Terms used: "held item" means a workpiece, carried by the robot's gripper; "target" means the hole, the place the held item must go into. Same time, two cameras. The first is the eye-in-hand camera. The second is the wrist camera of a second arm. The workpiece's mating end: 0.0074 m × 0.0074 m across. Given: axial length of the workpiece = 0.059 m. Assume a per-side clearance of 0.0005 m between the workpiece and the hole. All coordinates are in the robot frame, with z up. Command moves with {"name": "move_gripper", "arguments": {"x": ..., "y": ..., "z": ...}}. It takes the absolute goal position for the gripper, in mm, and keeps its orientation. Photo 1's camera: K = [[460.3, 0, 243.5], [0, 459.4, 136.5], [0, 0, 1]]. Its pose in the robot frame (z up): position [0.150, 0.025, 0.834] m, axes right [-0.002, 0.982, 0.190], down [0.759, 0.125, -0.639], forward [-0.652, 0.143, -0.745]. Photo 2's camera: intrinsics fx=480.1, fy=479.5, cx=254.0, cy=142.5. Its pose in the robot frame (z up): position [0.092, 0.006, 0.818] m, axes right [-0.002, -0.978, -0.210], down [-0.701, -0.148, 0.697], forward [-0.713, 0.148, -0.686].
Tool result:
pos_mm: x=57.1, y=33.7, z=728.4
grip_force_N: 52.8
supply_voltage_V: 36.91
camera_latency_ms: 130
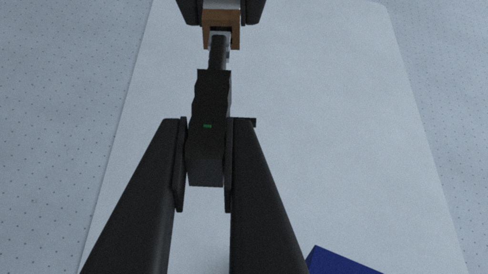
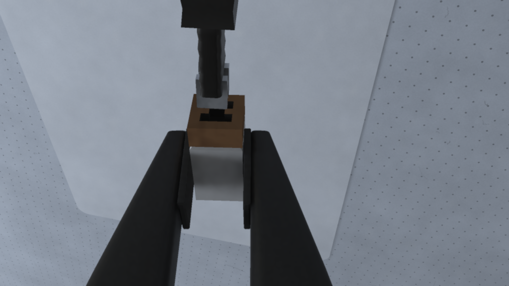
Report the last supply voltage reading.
36.91 V
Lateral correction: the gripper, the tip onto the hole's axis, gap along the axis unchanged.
{"name": "move_gripper", "arguments": {"x": 57.0, "y": 34.2, "z": 724.6}}
